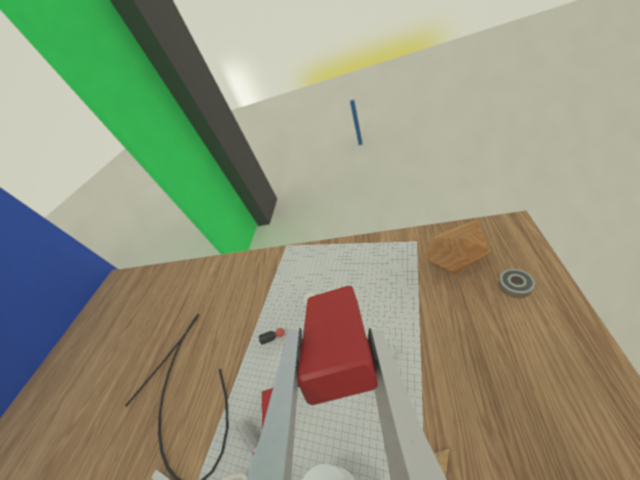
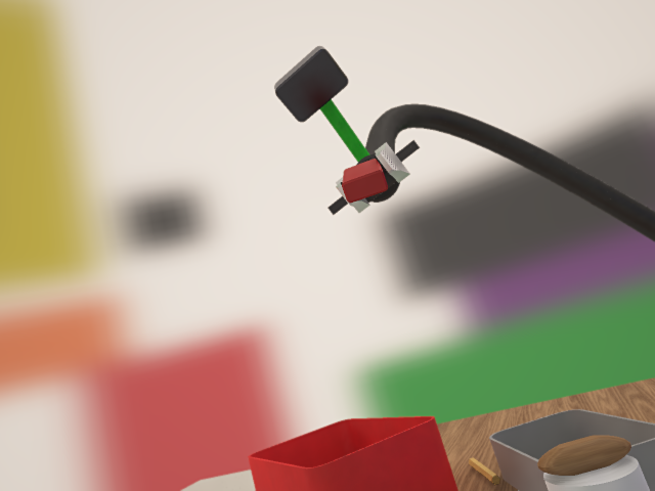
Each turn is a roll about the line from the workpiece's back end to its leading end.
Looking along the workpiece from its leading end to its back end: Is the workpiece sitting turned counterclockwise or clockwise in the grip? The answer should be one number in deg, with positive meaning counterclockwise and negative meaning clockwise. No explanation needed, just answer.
-19
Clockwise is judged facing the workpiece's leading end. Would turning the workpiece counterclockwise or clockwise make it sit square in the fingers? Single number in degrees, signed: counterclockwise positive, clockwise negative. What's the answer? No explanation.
19
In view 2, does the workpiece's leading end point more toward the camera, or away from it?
Toward
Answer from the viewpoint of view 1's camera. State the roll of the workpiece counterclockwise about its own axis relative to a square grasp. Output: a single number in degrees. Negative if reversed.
19
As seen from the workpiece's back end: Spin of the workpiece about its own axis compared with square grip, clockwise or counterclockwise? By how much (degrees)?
19 degrees counterclockwise
